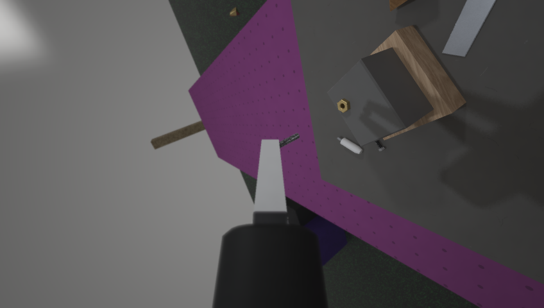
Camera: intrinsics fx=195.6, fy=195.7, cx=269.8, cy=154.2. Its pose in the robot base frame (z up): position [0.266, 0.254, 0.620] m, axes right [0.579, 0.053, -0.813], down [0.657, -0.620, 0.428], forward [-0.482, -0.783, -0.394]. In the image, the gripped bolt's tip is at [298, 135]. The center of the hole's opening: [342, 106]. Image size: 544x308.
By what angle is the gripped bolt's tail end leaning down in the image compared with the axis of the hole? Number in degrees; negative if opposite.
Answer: 0
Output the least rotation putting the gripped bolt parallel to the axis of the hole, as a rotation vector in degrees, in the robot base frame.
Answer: [-3, 1, 0]
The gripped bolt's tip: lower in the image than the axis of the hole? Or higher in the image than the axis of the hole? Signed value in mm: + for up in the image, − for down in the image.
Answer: -5.8
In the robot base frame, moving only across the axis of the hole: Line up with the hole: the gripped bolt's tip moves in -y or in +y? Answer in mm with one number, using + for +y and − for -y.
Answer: -7.9
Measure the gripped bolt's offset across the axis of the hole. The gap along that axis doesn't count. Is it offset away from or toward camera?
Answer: Toward
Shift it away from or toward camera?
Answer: Away
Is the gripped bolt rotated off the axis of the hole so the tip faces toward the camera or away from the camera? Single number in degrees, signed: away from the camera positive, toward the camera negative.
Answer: -3
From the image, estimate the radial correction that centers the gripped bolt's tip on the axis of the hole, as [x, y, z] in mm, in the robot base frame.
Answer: [-12.3, -7.9, 0.0]
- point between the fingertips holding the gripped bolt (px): [270, 147]
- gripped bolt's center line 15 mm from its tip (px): [283, 142]
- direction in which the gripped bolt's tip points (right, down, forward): [0.83, -0.44, 0.35]
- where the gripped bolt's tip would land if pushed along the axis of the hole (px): [354, 106]
